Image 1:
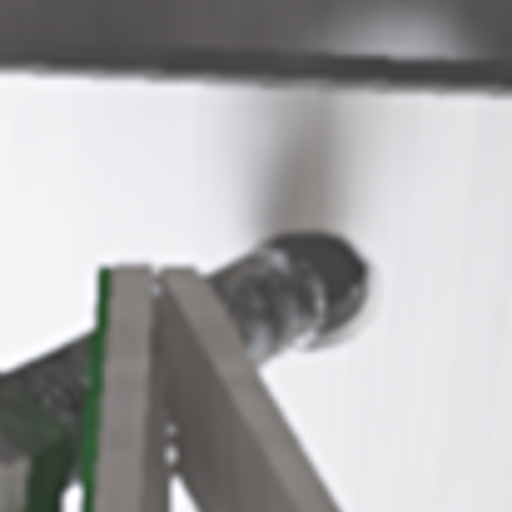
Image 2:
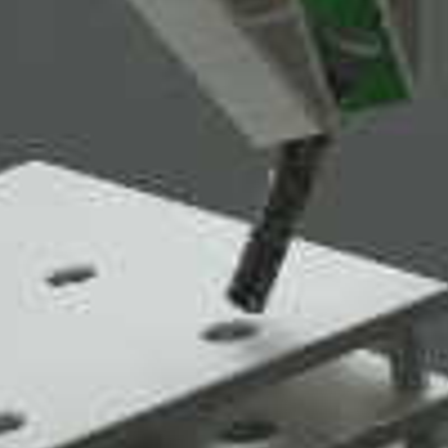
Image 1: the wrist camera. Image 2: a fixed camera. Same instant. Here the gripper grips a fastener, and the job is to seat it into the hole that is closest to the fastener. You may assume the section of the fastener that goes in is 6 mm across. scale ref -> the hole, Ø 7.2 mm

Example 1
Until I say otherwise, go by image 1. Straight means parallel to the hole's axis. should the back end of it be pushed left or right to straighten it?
right
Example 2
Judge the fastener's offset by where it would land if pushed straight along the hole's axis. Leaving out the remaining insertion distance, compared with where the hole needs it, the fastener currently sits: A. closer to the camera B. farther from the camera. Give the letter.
A
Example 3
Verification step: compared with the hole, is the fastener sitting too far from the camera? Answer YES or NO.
NO
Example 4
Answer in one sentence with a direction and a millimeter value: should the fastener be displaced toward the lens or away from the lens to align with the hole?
It should be displaced 1.8 mm away from the lens.
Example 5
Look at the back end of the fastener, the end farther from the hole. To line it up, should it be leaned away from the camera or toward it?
Away
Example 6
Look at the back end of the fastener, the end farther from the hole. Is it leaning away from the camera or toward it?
Toward it
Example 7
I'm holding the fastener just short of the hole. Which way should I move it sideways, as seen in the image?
Right.
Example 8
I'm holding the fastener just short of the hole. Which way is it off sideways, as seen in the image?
Left.
